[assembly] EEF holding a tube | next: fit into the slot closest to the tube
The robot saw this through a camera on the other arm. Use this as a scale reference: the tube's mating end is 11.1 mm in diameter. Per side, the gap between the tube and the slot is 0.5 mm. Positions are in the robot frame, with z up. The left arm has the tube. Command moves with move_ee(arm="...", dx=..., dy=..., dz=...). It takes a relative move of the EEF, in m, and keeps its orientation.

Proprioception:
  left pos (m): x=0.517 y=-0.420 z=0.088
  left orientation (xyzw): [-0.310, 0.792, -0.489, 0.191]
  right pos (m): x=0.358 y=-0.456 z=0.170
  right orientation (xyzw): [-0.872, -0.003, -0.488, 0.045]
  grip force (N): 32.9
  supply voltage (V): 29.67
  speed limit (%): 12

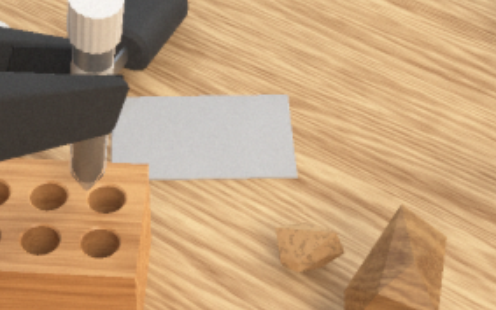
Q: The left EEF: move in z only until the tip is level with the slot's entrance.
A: move_ee(arm="left", dx=0.000, dy=0.000, dz=-0.006)

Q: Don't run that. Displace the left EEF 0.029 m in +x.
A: move_ee(arm="left", dx=0.029, dy=0.000, dz=0.000)
